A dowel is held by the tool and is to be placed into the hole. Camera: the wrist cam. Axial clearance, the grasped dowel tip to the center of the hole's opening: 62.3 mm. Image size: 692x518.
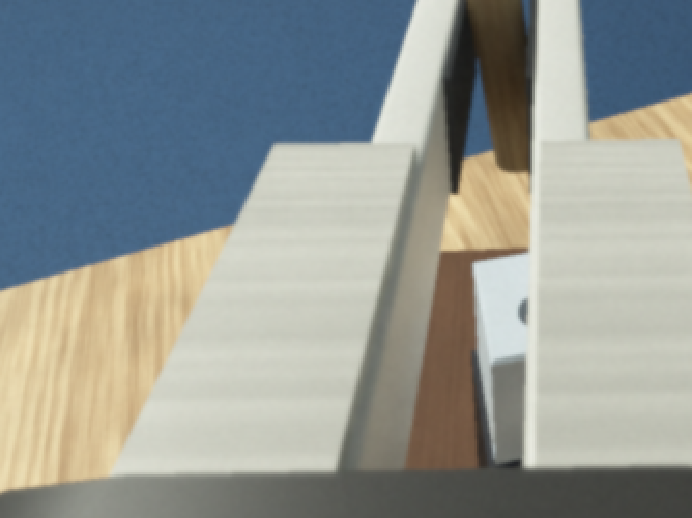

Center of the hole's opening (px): (538, 311)
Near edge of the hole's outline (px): (539, 329)
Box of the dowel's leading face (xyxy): [495, 140, 545, 173]
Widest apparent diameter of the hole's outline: 42 px
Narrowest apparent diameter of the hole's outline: 35 px
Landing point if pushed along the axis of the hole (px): (525, 379)
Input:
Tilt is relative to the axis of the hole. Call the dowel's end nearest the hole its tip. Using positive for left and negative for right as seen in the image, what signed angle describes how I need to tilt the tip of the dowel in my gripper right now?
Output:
7°
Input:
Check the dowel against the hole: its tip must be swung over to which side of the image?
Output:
Left
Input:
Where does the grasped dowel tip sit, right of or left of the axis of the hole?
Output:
Left
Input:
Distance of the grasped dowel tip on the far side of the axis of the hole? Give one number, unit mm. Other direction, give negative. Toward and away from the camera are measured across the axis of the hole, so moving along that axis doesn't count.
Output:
-19
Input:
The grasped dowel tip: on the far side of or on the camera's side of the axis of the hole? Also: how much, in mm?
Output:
19 mm to the camera's side
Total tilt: 7°
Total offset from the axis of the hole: 19 mm
